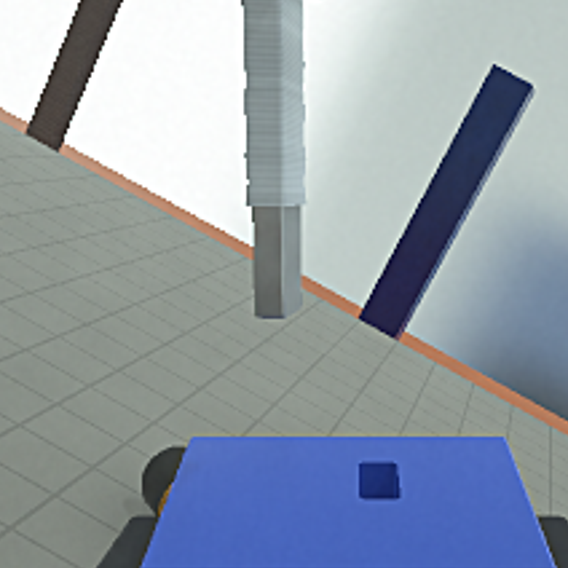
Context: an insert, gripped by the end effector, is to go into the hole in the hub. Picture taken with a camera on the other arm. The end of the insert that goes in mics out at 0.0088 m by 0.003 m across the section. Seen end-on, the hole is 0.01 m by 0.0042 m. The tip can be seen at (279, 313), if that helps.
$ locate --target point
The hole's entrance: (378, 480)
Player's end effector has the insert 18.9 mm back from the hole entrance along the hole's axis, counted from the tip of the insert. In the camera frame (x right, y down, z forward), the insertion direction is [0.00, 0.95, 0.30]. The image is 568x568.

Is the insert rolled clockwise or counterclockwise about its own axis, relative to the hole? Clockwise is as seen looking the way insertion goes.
Clockwise
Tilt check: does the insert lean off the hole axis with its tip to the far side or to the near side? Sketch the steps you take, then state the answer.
If it were straight, the insert would be seen about 76° from end-on
It's seen about 84° from end-on
Its tail end leans 84 - 76 = 8° to the far side, so its tip points to the near side
=> Near side
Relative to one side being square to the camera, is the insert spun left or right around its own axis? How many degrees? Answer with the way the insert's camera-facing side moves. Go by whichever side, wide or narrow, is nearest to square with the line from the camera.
12° left
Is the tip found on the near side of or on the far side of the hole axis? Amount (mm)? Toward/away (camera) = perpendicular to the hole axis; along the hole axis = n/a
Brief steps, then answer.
Tip at (279, 313), hole at (378, 480)
Gap along the axis ≈ 18.9 mm
Pushed straight in, it lands at (282, 494)
Its miss has a component of 13.6 px to the near side
Scale that way ≈ 3.92 px/mm
Offset = 13.6 / 3.92 = 3.5 mm
=> 3.5 mm to the near side
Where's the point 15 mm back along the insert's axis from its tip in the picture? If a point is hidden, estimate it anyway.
(276, 153)
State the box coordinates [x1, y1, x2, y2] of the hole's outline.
[358, 462, 401, 500]
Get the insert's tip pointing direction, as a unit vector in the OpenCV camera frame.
[0.01, 0.99, 0.17]
